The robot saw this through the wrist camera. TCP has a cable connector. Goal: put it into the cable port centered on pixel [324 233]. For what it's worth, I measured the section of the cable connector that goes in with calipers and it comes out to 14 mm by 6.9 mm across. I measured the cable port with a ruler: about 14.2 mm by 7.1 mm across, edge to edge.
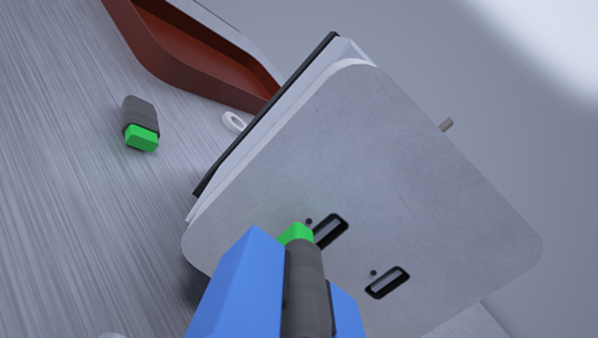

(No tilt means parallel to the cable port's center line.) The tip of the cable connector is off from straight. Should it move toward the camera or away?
away
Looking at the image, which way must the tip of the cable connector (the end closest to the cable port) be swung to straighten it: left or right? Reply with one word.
right
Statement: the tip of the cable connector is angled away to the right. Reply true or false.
false
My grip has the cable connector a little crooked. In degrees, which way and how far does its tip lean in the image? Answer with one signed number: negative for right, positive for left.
4°
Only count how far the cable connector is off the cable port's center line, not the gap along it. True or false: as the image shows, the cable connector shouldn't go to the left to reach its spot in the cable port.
True
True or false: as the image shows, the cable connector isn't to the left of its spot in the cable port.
False
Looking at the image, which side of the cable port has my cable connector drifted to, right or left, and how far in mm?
Left, 10.3 mm
